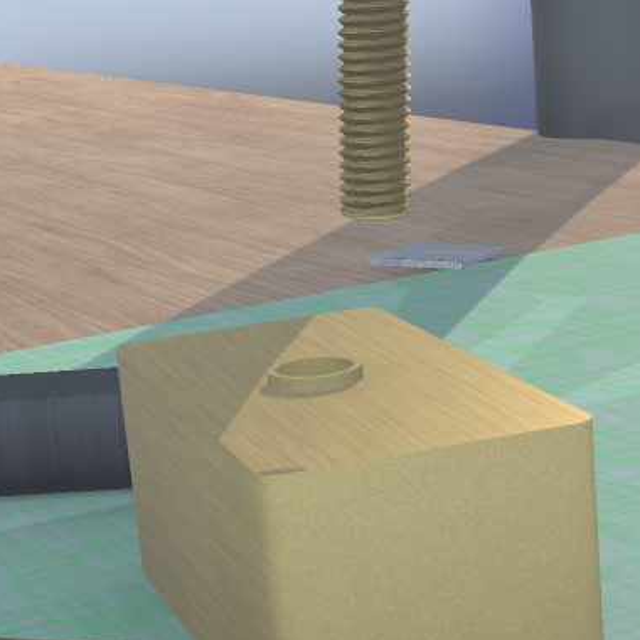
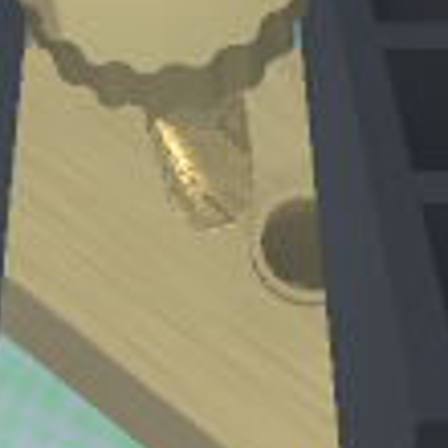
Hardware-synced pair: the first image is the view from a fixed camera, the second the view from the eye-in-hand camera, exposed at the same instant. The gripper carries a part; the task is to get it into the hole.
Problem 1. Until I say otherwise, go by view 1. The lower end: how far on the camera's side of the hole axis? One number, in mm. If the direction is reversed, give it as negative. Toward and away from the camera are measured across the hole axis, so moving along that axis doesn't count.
+6.6

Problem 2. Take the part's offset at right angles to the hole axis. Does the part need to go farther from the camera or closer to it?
Farther from the camera, by 6.6 mm.

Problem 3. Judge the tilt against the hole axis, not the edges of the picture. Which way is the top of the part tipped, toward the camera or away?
toward

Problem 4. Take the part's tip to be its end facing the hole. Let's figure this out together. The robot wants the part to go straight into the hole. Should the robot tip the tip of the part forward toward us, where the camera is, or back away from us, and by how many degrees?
Forward toward us, 3.5 degrees.

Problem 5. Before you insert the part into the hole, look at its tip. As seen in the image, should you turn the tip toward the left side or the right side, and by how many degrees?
The right side, 4.2 degrees
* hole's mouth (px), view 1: (314, 366)
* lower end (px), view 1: (375, 213)
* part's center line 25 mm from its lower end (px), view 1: (374, 27)
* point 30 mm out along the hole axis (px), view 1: (295, 156)
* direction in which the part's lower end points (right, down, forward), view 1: [0.01, 0.94, 0.34]
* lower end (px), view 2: (211, 187)
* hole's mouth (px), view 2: (308, 243)
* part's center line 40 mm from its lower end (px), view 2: (179, 34)
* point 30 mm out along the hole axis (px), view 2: (329, 155)
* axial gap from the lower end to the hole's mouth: 22.2 mm
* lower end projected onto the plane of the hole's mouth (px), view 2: (206, 249)
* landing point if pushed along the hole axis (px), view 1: (388, 371)
